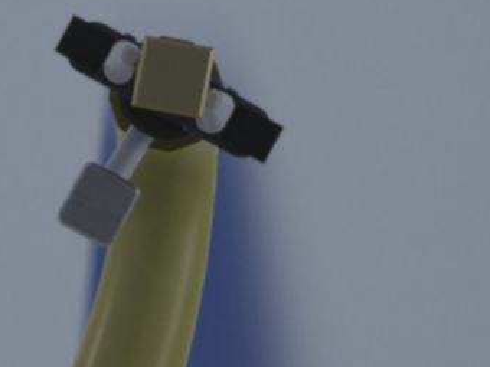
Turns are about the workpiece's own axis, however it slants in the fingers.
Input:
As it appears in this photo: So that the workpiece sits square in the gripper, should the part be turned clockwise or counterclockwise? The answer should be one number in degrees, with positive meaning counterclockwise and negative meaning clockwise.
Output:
-18

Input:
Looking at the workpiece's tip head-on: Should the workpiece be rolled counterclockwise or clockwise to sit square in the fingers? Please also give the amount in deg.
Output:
18 deg clockwise

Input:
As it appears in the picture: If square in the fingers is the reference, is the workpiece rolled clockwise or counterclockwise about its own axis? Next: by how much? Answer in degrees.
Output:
18 deg counterclockwise

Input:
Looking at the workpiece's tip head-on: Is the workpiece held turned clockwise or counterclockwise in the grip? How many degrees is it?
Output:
18 deg counterclockwise
